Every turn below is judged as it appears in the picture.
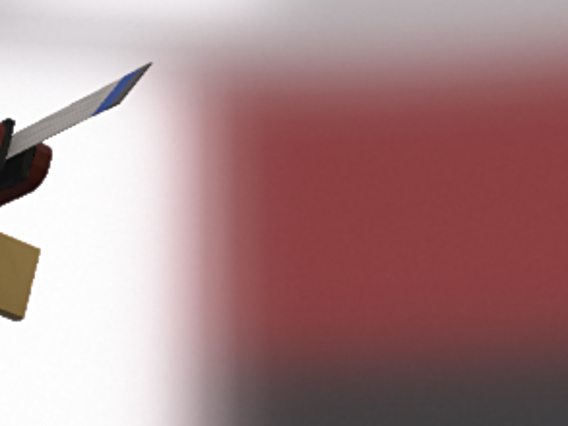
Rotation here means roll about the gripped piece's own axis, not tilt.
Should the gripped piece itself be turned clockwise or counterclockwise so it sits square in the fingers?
counterclockwise
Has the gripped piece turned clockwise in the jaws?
yes
